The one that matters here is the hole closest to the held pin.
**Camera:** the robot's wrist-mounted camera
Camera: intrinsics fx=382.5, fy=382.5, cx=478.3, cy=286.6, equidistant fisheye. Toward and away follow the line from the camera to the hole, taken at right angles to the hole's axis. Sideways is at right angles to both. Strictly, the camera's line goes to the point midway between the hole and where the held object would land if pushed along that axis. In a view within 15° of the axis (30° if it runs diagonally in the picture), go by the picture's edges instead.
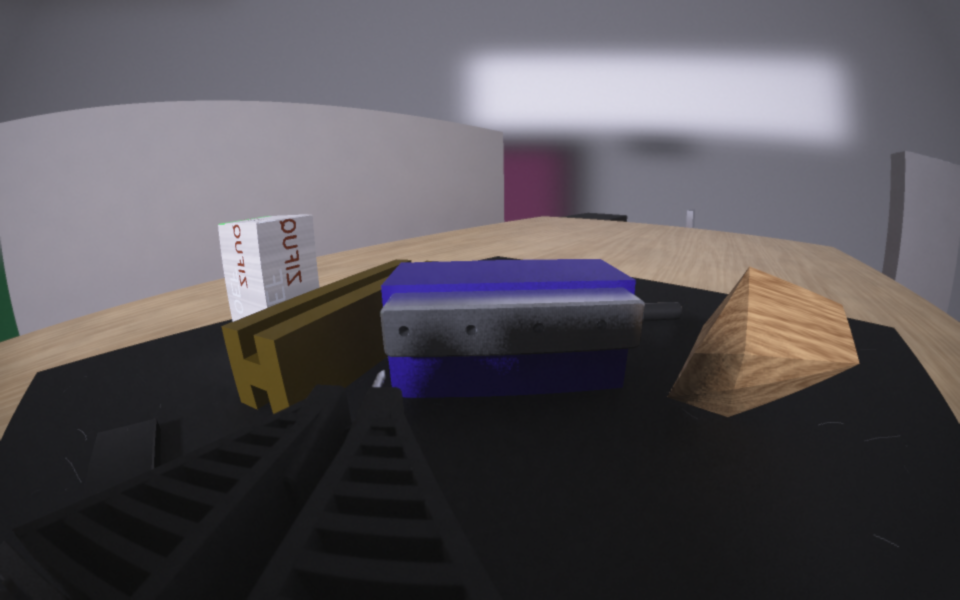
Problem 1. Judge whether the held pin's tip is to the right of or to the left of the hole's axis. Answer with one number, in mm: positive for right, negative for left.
-0.7
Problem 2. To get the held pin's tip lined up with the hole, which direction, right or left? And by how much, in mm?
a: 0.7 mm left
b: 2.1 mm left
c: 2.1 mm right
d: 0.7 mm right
d
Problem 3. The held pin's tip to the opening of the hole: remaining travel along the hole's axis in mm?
31.2 mm
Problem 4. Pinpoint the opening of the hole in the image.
[403, 331]
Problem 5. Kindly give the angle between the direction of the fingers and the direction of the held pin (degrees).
0°
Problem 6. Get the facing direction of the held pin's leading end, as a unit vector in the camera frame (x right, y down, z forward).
[-0.02, -0.26, 0.97]
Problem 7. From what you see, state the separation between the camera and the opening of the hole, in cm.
12.6 cm
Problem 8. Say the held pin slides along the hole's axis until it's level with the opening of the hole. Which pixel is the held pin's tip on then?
[403, 326]
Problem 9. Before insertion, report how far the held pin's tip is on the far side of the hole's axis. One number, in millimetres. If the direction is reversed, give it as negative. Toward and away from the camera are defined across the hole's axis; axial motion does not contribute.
-1.5
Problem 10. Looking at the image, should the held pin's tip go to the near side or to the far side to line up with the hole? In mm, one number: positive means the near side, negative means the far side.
-1.5
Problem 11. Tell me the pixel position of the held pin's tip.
[383, 370]
